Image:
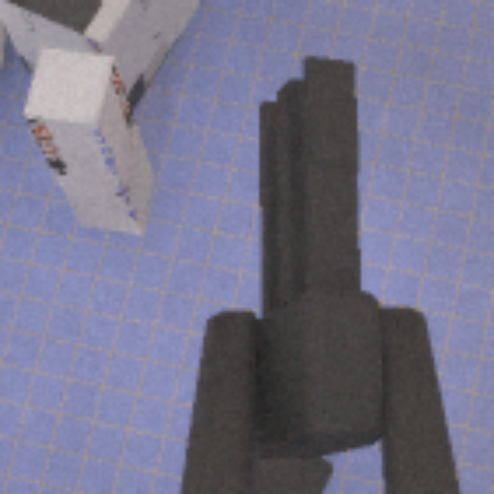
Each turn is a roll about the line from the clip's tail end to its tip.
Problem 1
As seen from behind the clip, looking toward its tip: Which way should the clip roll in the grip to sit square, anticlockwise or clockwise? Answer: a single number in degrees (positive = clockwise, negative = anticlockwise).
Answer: -22
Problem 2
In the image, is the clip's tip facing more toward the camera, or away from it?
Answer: Away
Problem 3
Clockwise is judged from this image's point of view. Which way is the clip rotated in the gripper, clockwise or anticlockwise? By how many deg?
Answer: Clockwise, 22°
